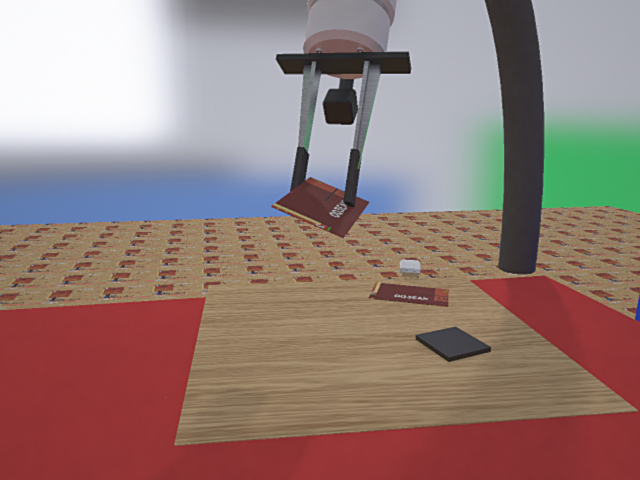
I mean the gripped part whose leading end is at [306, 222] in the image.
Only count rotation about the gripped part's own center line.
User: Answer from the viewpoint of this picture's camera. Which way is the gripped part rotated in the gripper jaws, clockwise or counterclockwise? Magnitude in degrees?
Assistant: clockwise, 20°
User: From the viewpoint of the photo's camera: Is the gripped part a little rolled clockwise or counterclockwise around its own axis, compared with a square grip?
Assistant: clockwise
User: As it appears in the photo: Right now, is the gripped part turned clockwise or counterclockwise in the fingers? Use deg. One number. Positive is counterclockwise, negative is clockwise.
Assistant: -20
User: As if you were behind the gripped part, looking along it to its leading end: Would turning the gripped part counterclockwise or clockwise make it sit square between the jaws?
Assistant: clockwise
